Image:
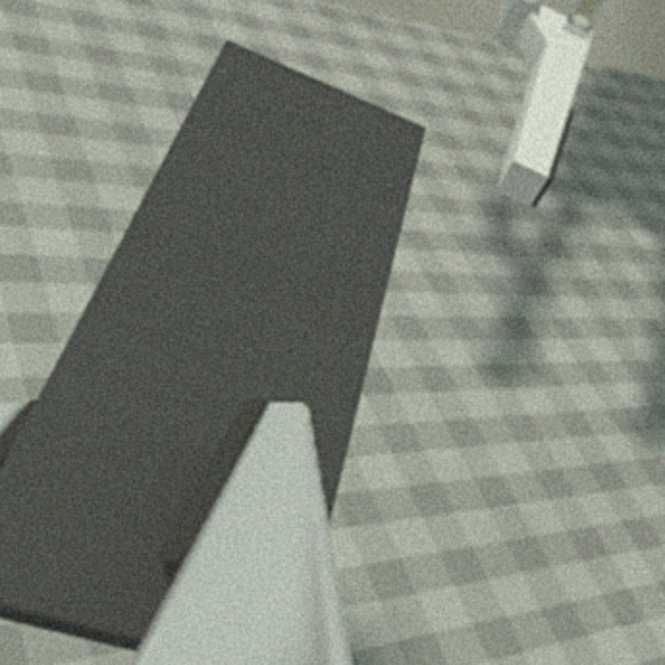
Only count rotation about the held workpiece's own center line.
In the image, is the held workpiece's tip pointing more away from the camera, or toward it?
Away

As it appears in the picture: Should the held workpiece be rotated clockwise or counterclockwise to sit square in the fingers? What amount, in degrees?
Counterclockwise, 31°

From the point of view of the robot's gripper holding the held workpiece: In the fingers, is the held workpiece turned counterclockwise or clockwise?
Clockwise
